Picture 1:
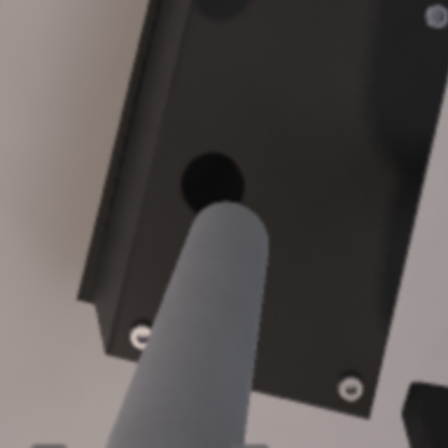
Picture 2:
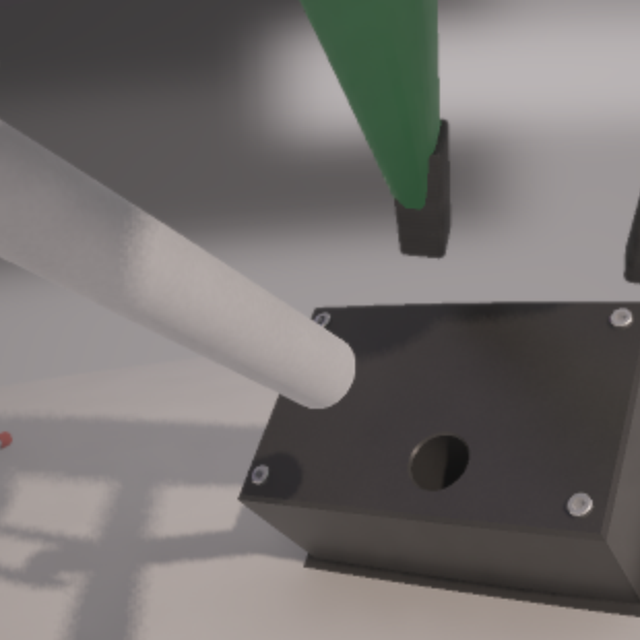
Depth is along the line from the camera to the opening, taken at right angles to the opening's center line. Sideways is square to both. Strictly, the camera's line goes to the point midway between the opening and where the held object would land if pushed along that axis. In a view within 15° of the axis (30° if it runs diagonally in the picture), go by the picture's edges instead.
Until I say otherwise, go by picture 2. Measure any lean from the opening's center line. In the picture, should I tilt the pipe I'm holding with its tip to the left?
Yes
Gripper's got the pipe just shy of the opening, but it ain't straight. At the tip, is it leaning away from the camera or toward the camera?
Away
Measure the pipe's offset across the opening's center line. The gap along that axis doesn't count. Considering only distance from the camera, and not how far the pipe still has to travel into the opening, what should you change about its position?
Move it farther from the camera
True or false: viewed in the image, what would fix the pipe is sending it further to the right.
True
